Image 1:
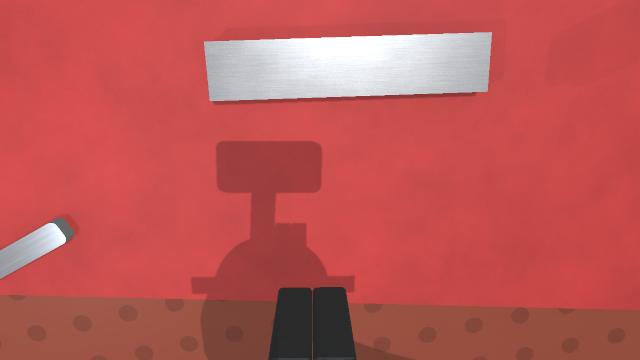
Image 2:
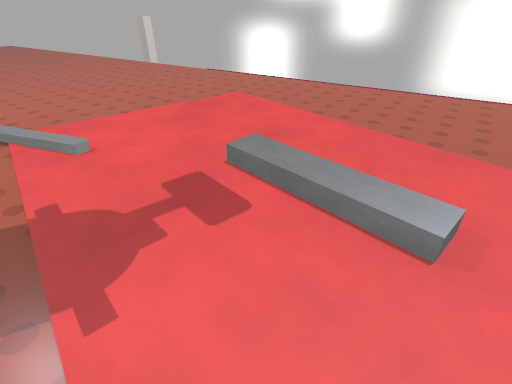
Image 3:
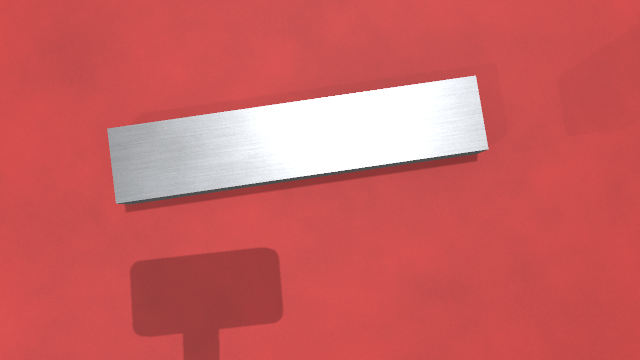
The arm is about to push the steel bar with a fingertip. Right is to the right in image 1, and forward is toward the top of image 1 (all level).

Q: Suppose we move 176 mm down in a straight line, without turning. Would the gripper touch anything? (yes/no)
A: yes
